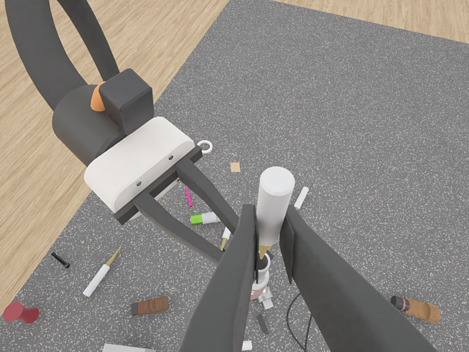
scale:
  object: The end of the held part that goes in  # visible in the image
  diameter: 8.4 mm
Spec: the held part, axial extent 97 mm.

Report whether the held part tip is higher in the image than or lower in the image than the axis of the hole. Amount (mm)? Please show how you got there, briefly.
Tip at (261, 258), hole at (259, 261)
Gap along the axis ≈ 7.6 mm
Pushed straight in, it lands at (260, 260)
Its miss has a component of 0.3 px toward the top of the picture
Scale that way ≈ 1.49 px/mm
Offset = 0.3 / 1.49 = 0.2 mm
=> higher, 0.2 mm
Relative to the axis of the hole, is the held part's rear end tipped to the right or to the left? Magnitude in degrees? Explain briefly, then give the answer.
Tip at (261, 258)
50 mm back along its center line: (267, 228)
If it were straight, that would be at (269, 232)
The difference has a component of 2.0 px to the left
At about 1.96 px/mm, that's 2.0 / 1.96 = 1.0 mm
Its rear end leans asin(1.0 / 50) = 1° that way, so its tip points to the right
=> left, 1 deg
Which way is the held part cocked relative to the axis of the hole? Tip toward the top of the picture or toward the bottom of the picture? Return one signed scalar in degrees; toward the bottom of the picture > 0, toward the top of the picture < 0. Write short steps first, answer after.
Tip at (261, 258)
50 mm back along its center line: (267, 228)
If it were straight, that would be at (269, 232)
The difference has a component of 4.3 px toward the top of the picture
At about 1.89 px/mm, that's 4.3 / 1.89 = 2.3 mm
Its rear end leans asin(2.3 / 50) = 3° that way, so its tip points toward the bottom of the picture
=> 3
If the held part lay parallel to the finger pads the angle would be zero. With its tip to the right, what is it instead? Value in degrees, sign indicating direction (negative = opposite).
0
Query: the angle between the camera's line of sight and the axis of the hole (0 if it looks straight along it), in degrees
15 deg
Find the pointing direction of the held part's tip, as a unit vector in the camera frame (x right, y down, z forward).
[0.02, 0.55, 0.84]
